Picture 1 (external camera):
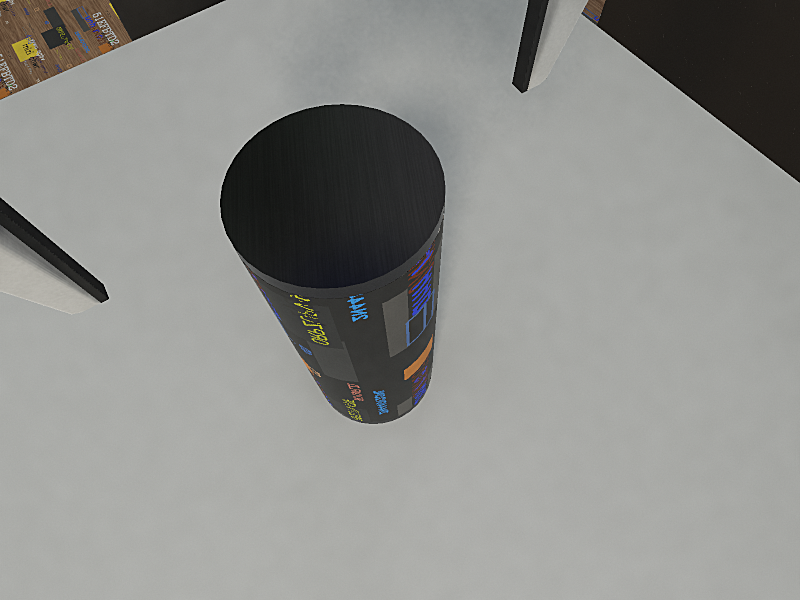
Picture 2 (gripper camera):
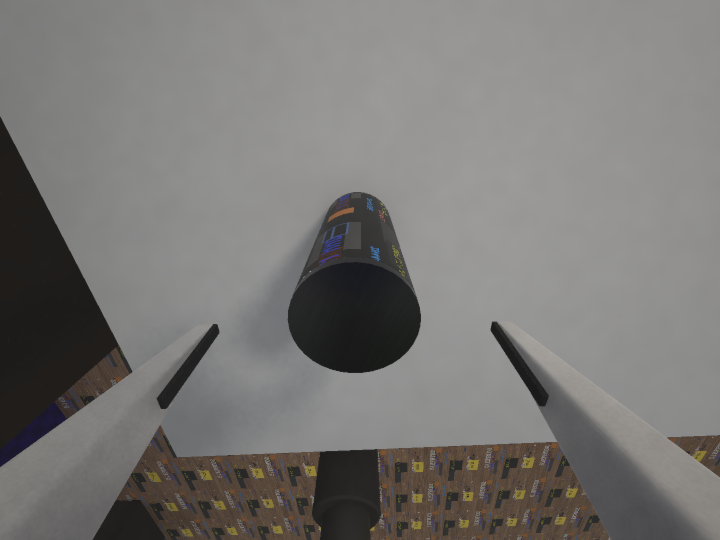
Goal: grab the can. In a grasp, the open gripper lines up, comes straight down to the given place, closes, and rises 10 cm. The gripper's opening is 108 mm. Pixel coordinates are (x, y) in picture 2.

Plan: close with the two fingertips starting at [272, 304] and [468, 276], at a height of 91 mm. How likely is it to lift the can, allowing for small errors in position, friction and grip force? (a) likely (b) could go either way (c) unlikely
b
